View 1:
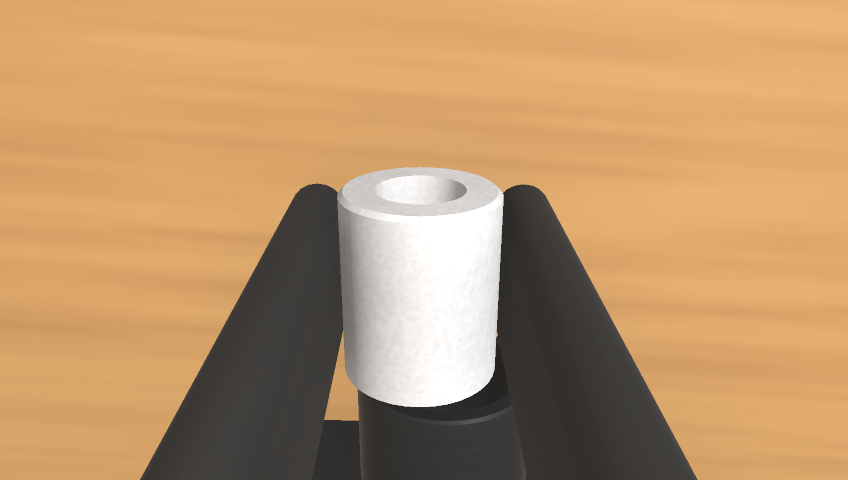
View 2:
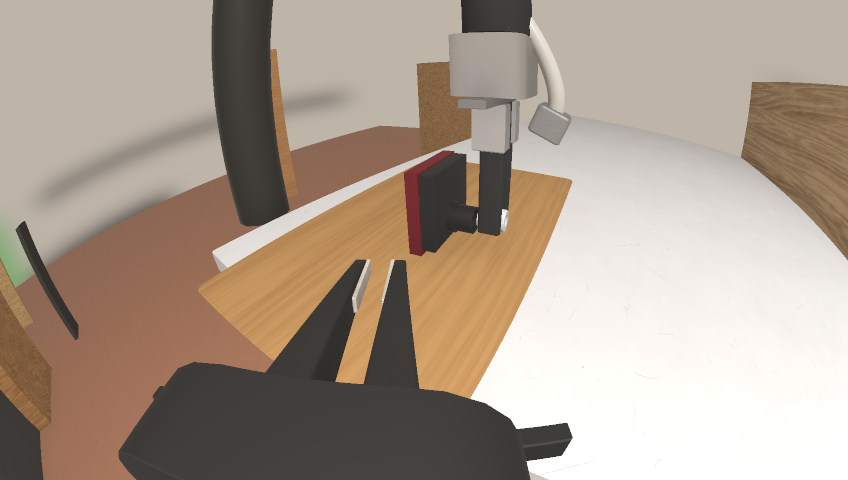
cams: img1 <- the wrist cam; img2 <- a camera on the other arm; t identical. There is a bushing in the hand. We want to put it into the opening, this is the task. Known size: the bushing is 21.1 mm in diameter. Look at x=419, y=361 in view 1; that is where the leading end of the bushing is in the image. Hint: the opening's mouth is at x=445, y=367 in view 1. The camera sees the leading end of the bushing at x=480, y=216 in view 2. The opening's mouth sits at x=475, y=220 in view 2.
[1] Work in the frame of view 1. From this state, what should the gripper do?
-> Move the bushing 3.6 mm right and 3.2 mm away from the camera. Then guide it straight in.

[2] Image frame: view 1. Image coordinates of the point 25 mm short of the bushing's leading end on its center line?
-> x=420, y=193

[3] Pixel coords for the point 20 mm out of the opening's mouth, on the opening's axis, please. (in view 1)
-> x=447, y=242

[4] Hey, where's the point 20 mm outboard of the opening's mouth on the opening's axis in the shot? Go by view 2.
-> x=495, y=224

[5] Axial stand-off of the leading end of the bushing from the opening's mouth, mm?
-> 3.0 mm

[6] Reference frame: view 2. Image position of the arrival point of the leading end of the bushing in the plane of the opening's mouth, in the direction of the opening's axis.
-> x=477, y=215

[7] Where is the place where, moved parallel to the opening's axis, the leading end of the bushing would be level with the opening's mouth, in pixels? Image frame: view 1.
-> x=419, y=379
